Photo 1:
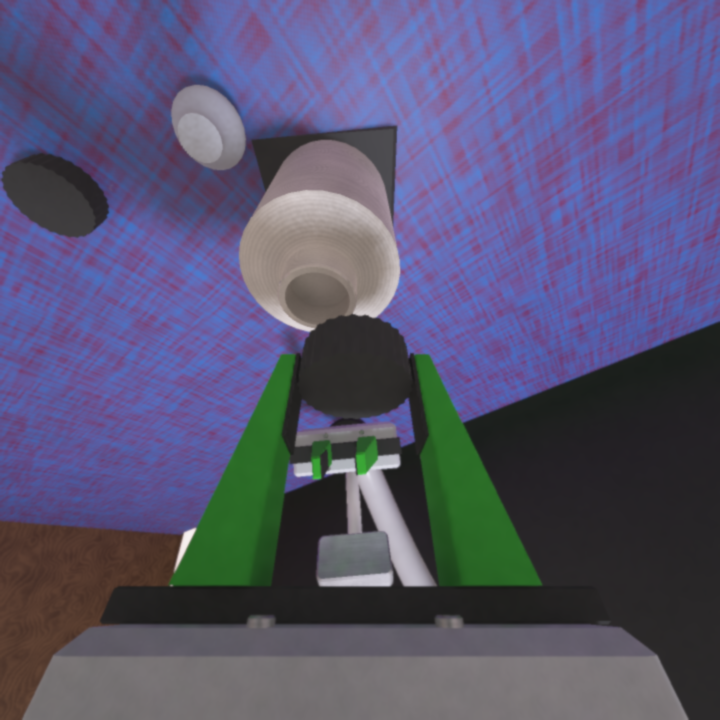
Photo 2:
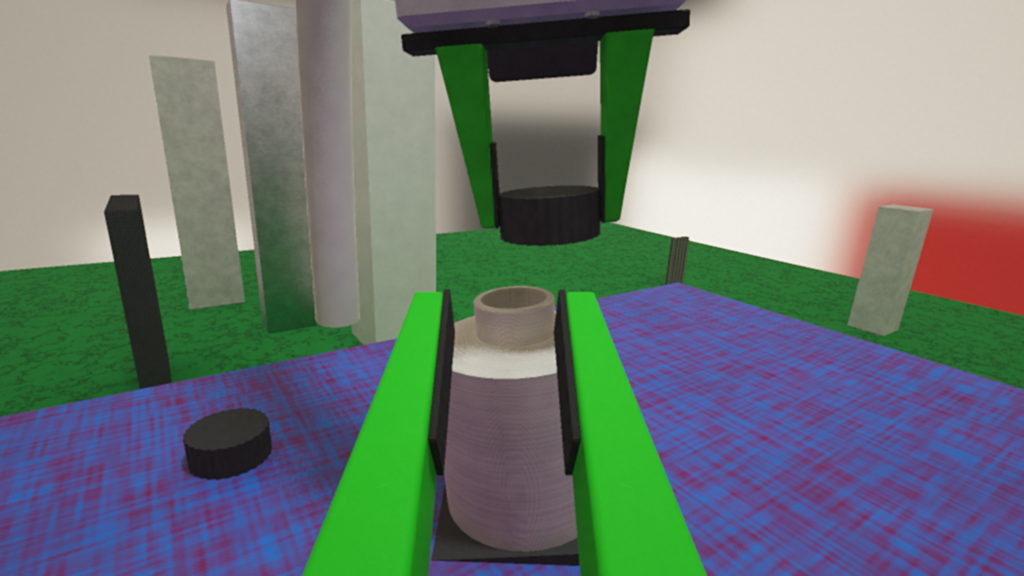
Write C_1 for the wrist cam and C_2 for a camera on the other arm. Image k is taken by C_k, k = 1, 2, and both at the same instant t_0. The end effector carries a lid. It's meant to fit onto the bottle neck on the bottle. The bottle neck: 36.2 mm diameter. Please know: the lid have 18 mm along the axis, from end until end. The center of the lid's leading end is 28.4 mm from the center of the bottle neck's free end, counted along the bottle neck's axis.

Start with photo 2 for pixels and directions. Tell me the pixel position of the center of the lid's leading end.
(550, 234)
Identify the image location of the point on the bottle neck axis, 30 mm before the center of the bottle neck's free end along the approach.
(509, 231)
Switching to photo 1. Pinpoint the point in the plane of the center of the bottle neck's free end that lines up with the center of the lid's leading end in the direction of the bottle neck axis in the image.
(355, 308)
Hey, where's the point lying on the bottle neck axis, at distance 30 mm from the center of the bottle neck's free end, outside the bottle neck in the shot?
(310, 349)
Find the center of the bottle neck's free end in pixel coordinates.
(317, 301)
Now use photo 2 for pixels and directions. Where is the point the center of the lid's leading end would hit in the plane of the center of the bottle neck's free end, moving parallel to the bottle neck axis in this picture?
(552, 299)
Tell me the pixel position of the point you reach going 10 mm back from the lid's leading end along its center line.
(549, 211)
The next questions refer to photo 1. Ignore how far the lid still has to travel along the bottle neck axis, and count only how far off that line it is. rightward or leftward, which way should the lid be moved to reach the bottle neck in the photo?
leftward
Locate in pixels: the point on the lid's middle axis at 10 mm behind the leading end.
(355, 373)
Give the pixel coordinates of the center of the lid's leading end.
(355, 353)
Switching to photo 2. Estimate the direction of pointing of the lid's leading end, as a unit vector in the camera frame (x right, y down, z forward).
[0.07, 0.95, 0.31]
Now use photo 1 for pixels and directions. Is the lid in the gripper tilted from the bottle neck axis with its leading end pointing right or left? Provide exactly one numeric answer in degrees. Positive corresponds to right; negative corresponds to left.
0
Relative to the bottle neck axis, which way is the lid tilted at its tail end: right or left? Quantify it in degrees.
0°
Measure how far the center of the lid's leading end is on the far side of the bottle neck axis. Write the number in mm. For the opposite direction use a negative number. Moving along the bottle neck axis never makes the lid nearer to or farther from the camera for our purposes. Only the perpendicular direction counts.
2.7
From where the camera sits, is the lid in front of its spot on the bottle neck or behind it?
behind
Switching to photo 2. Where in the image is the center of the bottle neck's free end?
(513, 297)
